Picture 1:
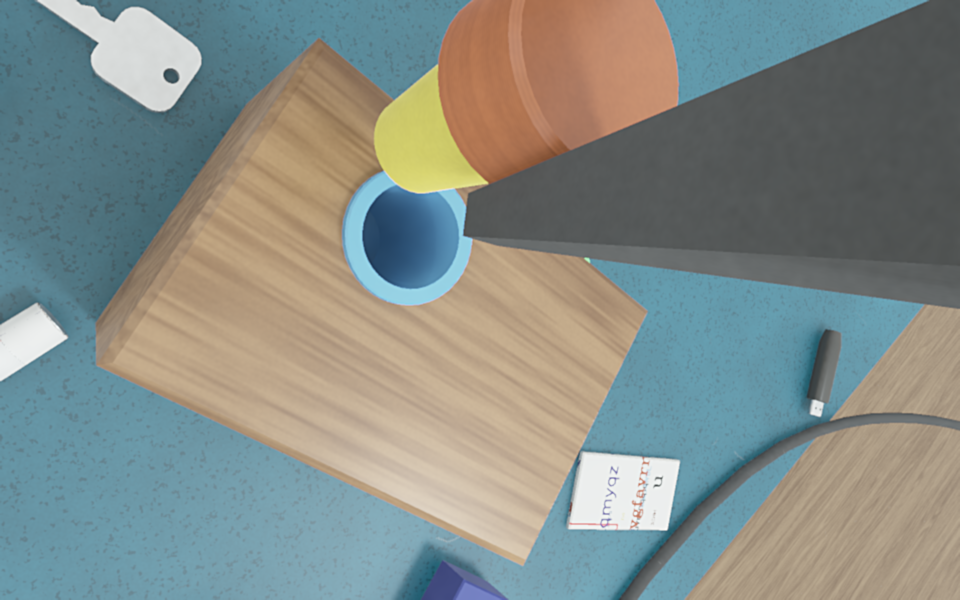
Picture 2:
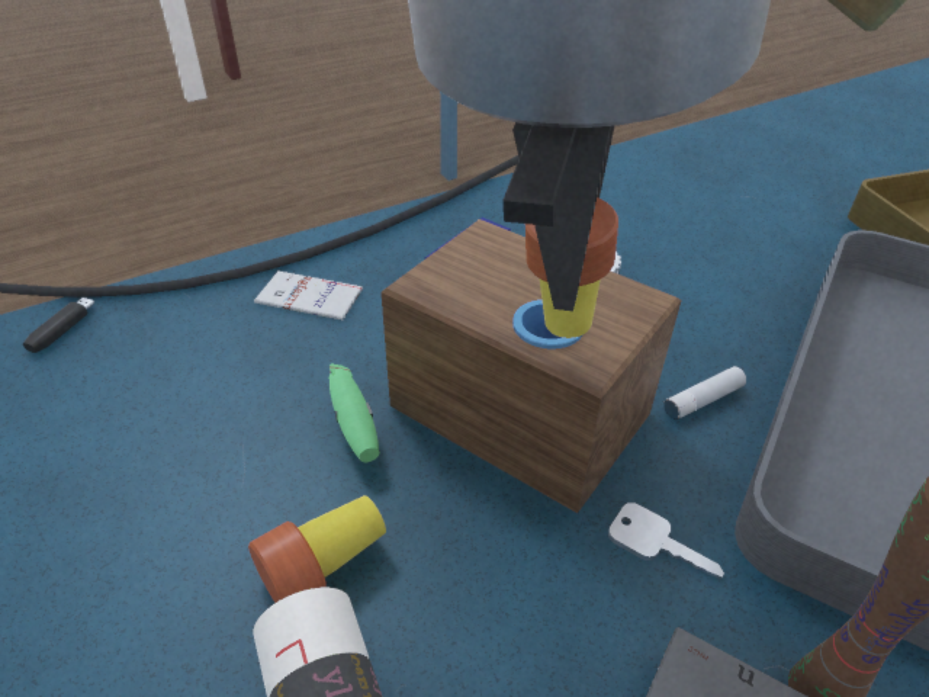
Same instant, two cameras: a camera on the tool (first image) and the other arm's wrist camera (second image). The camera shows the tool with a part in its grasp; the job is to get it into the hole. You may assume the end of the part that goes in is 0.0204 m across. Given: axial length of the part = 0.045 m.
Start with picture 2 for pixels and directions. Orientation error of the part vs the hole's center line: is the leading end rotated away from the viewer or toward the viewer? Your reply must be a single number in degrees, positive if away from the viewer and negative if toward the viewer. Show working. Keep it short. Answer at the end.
If it were straight, the part would be seen about 51° from end-on
It's seen about 44° from end-on
Its tail end leans 51 - 44 = 7° toward the viewer, so its leading end points away from the viewer
So: 7

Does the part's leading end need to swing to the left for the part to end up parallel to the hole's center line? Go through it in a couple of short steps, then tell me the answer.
Leading end at (568, 321)
10 mm back along its center line: (569, 300)
If it were straight, that would be at (571, 298)
The difference has a component of 2.4 px to the left
At about 2.93 px/mm, that's 2.4 / 2.93 = 0.8 mm
Its tail end leans asin(0.8 / 10) = 5° that way, so its leading end points to the right
So: yes

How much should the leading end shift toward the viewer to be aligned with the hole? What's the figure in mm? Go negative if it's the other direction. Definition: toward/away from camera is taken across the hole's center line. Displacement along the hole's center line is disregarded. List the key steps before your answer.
Picture 2: leading end at (568, 321), hole at (548, 320)
Picture 1: leading end at (417, 145), hole at (412, 236)
Let g be the gap along the axis, d the offset away from picture 2's camera, and s the offset to the right in picture 2
s ≈ 7.1 mm
In picture 2 it looks 0.8 mm out along the axis: 0.77 g + 0.63 d - 0.01 s = 0.8
In picture 1 it looks -15.8 mm across the axis (down is positive): 0.99 d - 0.16 s = -15.8
Solving: g = 13.3 mm, d = -14.8 mm
So: -14.8
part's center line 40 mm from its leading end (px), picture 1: (576, 74)
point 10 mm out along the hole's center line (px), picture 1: (434, 235)
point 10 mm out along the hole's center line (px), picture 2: (551, 300)
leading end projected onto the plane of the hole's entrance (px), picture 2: (564, 348)
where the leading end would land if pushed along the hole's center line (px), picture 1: (388, 154)
